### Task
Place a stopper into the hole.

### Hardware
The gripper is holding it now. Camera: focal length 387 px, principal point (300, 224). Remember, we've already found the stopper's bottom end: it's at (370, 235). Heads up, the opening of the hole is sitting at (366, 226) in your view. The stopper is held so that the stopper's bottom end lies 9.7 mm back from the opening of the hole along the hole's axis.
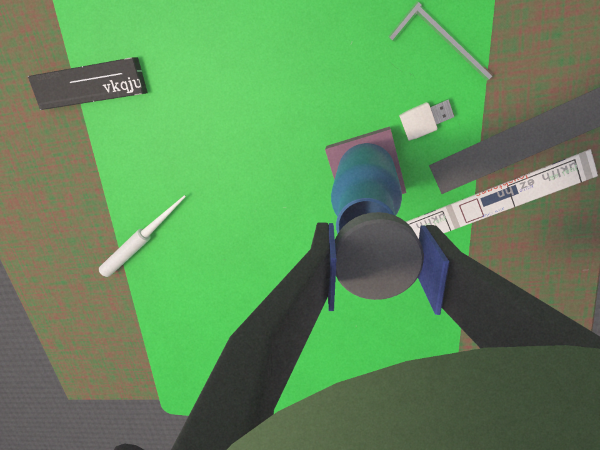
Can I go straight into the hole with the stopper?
Not yet. Tilt the stopper's tail end 6 deg left, pivoting on its leading end. Move the stopper 1.8 mm left. Then guide it straight in.
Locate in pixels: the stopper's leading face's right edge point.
(392, 234)
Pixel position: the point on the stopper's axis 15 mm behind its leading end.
(375, 251)
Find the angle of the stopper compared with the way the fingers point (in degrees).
0
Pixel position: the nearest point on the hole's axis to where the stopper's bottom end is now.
(366, 235)
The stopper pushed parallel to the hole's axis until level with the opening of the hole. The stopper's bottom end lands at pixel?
(370, 226)
